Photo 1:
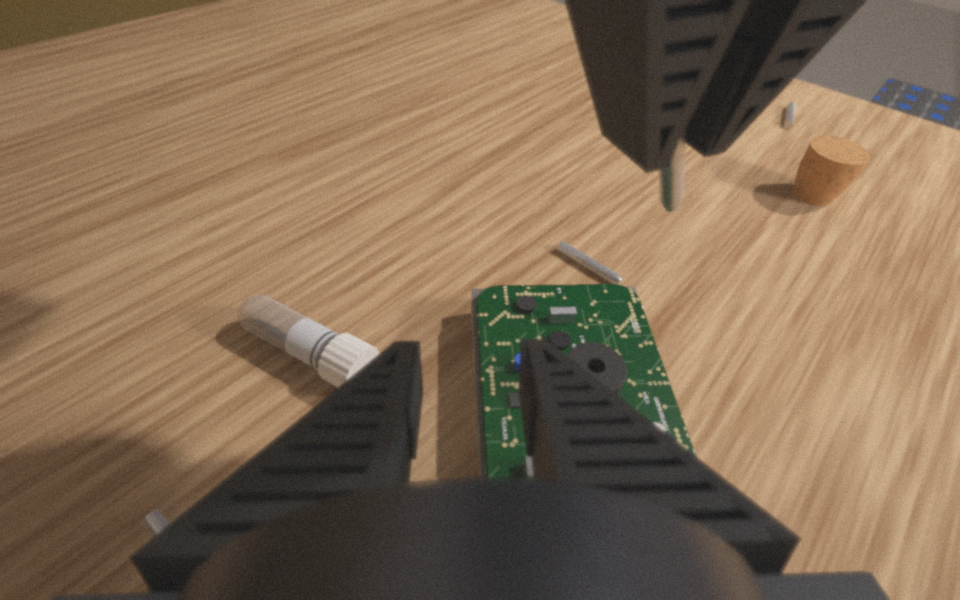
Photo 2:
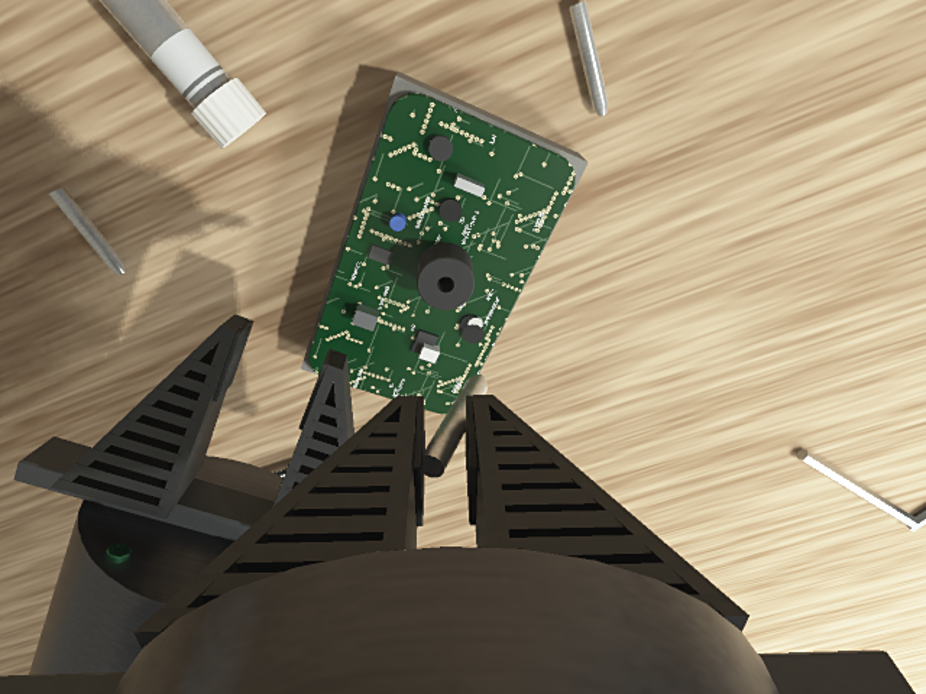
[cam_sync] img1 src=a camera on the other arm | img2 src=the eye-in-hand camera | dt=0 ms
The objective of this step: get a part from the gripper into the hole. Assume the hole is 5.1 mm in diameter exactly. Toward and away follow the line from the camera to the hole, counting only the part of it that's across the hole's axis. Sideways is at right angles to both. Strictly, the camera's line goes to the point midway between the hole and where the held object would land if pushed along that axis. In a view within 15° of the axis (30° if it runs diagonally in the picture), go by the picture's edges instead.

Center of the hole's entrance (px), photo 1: (596, 365)
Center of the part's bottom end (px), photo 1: (671, 207)
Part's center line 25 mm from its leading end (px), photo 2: (440, 449)
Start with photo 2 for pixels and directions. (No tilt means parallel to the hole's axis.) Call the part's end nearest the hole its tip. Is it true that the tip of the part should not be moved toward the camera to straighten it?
No
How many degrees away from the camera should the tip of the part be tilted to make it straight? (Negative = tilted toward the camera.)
-4°
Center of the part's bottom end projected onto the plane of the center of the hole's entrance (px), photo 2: (469, 281)
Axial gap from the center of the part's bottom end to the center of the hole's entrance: 51 mm
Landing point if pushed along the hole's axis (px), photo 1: (614, 354)
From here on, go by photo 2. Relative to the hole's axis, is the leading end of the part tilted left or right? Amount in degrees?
Right, 19 degrees
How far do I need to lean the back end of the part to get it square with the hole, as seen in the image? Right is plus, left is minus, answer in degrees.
19°
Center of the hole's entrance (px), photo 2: (445, 284)
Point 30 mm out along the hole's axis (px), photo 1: (622, 290)
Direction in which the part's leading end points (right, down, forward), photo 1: [0.28, 0.58, 0.76]
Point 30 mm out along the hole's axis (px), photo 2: (446, 335)
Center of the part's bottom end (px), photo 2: (480, 379)
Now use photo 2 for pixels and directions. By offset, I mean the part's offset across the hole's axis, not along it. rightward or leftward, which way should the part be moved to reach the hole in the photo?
leftward
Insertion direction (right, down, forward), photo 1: [-0.04, 0.68, 0.73]
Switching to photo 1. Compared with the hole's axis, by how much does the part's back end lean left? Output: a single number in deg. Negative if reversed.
+15
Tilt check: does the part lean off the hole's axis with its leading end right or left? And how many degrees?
Right, 15 degrees
